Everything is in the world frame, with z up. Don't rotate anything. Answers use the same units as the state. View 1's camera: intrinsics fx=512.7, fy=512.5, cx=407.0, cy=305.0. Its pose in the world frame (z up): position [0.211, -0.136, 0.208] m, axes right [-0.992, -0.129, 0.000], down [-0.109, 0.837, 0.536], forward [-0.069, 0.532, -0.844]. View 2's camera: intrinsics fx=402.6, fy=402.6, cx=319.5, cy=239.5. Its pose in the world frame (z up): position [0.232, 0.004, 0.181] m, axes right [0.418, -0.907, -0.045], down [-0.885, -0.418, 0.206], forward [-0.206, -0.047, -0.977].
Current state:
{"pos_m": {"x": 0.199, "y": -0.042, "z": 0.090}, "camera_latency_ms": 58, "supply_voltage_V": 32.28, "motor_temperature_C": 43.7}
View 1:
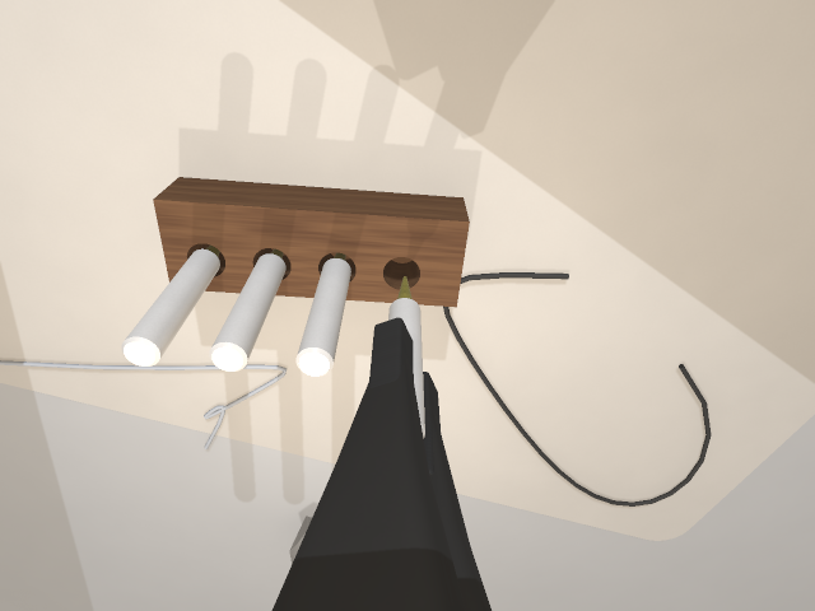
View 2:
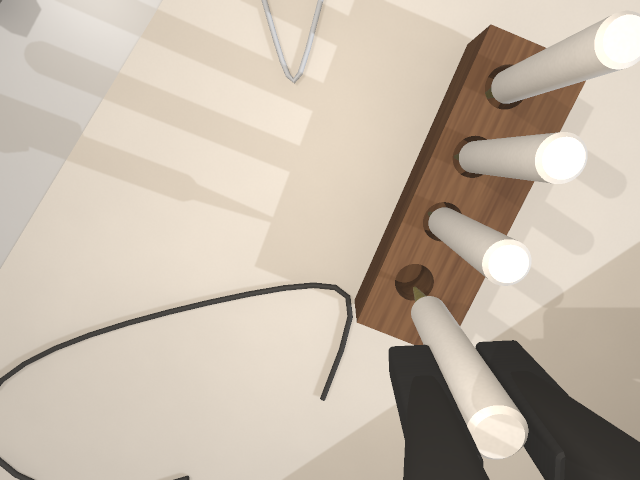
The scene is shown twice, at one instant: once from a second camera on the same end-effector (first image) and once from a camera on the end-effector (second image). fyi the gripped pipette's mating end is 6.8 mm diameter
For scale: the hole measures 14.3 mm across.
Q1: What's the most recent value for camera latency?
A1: 58 ms

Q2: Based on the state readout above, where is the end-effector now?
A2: {"x": 0.199, "y": -0.042, "z": 0.090}

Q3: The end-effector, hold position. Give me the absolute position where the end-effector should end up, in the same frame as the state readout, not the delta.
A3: {"x": 0.199, "y": -0.042, "z": 0.090}

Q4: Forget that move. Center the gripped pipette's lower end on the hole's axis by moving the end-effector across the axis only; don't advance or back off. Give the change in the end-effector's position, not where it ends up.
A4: {"x": 0.001, "y": 0.000, "z": 0.000}
